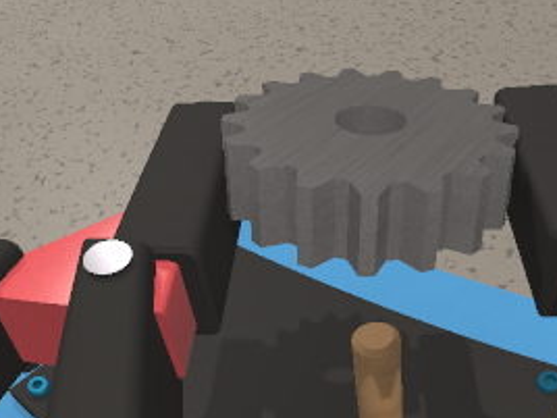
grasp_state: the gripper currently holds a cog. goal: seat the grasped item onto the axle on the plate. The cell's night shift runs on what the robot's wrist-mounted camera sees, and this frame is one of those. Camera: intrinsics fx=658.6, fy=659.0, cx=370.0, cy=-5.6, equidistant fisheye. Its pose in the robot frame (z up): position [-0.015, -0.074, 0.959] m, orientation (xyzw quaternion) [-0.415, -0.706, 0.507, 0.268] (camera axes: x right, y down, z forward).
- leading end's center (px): [367, 190]
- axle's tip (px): [375, 335]
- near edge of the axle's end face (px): [376, 349]
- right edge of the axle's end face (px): [393, 334]
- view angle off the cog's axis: 59°
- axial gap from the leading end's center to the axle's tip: 26.2 mm
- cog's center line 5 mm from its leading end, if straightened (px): [365, 155]
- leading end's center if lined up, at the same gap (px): [367, 191]
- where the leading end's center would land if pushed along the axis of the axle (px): [375, 334]
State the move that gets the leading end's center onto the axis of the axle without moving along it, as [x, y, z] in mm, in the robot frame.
[0.1, 0.1, 0.0]
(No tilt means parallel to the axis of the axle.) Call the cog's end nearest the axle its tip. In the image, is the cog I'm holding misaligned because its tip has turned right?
No
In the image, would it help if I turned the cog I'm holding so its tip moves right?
Yes
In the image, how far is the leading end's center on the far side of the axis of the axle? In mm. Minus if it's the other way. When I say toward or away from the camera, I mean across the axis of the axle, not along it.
+0.2
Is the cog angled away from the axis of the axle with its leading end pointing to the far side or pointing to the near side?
near side
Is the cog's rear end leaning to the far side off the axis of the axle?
yes
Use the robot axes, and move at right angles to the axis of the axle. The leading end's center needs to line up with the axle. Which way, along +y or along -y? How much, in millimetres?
+y, 0.1 mm
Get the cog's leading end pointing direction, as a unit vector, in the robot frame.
[0.14, -0.01, -0.99]
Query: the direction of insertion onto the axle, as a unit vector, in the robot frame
[0.00, 0.00, -1.00]
